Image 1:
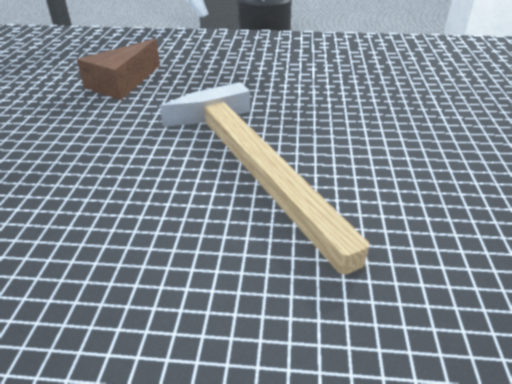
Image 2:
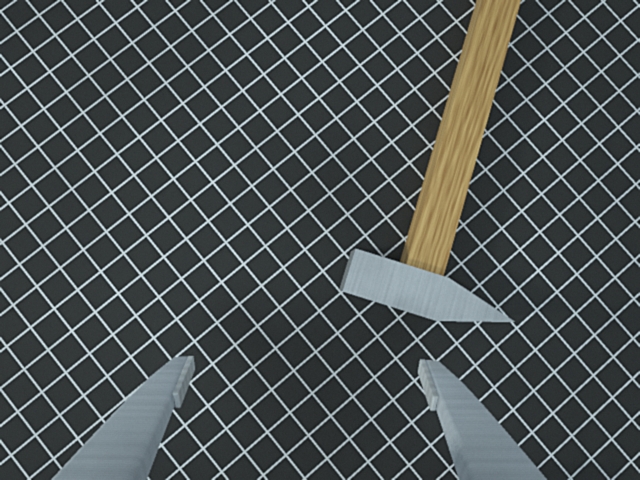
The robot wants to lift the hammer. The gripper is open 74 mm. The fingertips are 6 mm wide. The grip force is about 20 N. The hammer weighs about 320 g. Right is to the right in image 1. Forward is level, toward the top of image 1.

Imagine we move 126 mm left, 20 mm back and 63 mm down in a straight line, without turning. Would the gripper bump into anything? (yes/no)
no
